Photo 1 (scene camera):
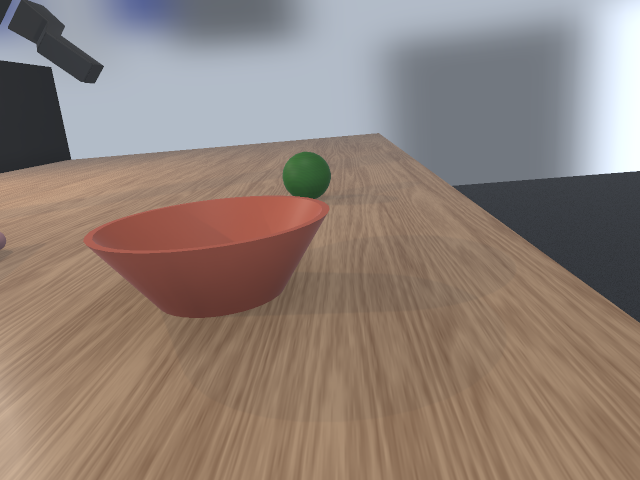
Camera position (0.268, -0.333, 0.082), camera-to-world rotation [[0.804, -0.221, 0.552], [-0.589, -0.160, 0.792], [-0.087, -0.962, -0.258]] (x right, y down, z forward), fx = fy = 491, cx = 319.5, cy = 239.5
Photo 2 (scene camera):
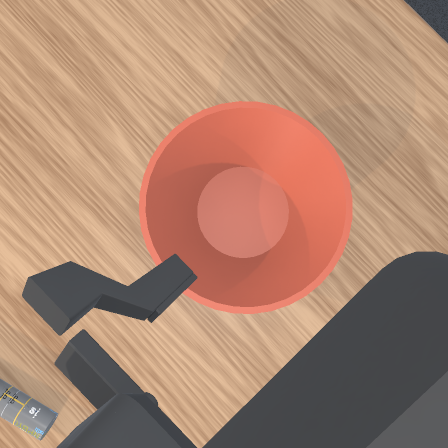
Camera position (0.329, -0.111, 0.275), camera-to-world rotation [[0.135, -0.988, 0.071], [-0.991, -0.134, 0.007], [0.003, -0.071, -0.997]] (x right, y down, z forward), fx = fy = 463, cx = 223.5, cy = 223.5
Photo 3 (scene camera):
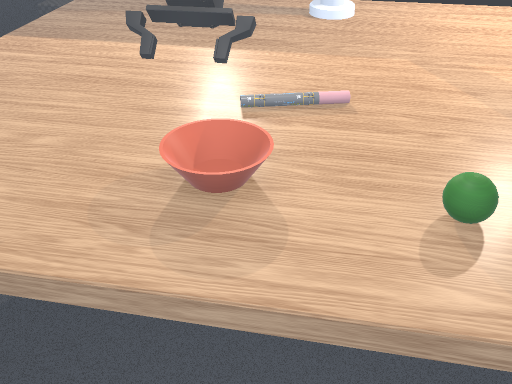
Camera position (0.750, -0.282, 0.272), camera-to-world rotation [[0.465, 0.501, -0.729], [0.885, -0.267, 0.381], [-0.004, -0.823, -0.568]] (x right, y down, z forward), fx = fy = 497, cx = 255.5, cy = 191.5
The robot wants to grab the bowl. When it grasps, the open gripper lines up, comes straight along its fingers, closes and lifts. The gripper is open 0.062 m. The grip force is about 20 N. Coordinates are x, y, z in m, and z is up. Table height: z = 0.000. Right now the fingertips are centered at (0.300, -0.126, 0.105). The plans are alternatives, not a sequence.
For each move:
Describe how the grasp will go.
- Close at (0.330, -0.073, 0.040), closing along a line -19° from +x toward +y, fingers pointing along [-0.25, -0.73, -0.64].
It slips out as the fingers close.
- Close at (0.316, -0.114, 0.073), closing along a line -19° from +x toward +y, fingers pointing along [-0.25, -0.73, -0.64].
The fingers miss it, and close on air.
